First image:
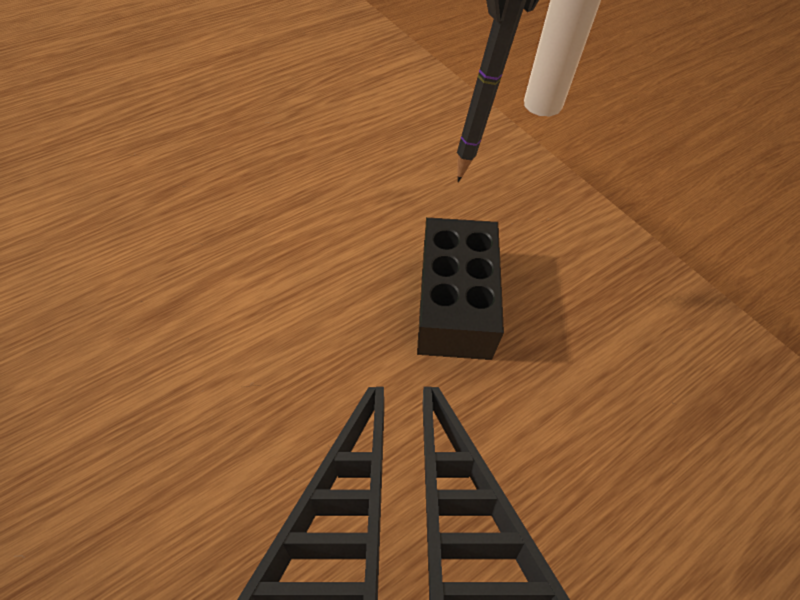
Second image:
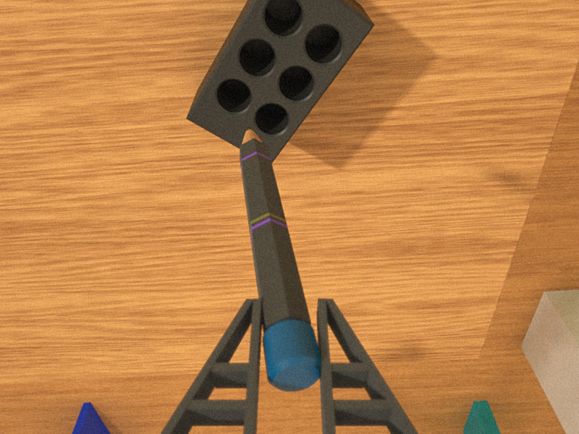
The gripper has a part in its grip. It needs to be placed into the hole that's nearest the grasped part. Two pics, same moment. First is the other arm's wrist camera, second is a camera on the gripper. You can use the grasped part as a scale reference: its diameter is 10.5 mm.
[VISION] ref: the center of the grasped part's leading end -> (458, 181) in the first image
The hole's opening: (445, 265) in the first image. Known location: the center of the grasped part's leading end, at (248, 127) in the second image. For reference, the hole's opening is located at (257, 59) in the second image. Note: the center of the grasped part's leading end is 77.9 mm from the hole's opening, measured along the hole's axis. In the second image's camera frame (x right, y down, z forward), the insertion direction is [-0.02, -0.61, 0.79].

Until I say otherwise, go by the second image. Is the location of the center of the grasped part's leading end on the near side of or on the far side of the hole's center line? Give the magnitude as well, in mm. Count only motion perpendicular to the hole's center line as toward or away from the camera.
0.0 mm
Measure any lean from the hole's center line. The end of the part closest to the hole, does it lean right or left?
It leans left.
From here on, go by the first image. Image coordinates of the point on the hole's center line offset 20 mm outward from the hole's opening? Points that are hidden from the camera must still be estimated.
(448, 247)
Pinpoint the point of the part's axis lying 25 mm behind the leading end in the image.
(469, 142)
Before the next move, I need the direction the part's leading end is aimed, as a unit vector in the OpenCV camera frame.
[-0.14, 0.57, 0.81]
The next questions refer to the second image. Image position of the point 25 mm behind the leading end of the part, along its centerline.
(255, 163)
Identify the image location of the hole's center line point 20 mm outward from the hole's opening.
(255, 72)
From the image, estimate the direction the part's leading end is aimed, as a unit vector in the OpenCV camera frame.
[-0.16, -0.61, 0.78]
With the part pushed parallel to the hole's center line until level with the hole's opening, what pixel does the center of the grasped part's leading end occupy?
(257, 59)
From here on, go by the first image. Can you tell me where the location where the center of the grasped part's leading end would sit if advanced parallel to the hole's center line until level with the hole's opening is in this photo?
(445, 265)
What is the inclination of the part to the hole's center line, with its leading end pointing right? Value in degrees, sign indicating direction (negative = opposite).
-6
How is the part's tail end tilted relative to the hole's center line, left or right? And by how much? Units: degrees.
right, 6°
